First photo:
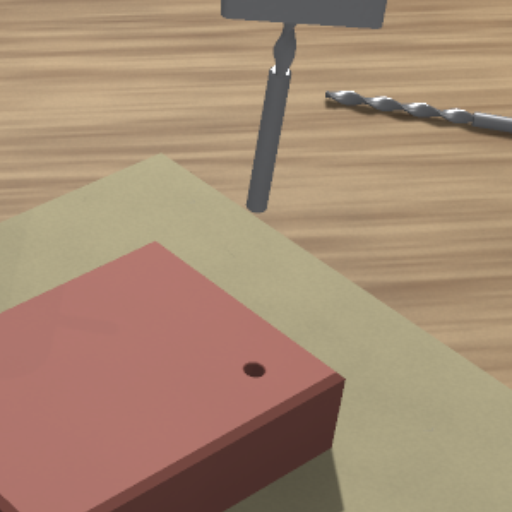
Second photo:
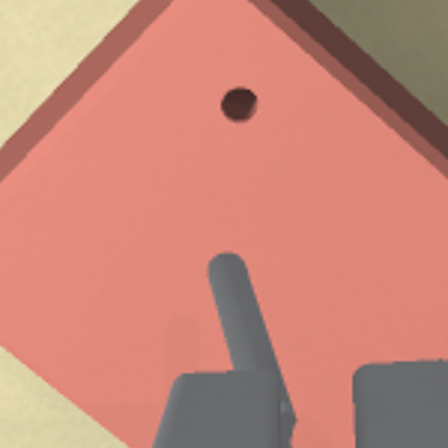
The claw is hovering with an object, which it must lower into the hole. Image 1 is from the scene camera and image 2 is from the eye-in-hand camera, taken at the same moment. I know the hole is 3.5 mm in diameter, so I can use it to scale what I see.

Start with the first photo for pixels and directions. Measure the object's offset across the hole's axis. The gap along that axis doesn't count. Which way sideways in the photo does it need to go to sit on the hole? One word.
right
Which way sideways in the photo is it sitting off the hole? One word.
left
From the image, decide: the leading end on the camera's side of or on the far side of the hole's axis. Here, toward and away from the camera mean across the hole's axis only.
Far side
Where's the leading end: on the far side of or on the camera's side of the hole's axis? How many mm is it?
Far side, 1.6 mm
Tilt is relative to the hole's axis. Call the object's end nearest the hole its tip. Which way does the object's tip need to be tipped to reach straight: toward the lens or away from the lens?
Toward the lens, by 6°.
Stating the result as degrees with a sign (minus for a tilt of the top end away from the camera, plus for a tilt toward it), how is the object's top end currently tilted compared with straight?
+6°
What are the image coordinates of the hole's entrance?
[254, 369]
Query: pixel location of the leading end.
[256, 207]
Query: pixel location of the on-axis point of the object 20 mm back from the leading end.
[274, 105]
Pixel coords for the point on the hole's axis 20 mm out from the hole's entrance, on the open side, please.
[269, 272]
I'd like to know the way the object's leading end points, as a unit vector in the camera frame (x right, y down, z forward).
[-0.03, 0.74, 0.67]
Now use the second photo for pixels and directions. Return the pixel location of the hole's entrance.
[240, 105]
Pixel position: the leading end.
[226, 268]
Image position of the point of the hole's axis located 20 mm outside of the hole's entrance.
[245, 180]
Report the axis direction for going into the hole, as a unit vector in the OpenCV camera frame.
[-0.01, -0.26, 0.97]
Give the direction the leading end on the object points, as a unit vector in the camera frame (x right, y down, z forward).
[-0.11, -0.24, 0.96]
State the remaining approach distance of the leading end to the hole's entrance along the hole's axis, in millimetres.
30.8 mm
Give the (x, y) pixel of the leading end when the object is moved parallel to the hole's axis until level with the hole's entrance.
[222, 138]
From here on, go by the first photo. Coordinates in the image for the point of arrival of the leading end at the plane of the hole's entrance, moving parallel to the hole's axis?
[233, 359]
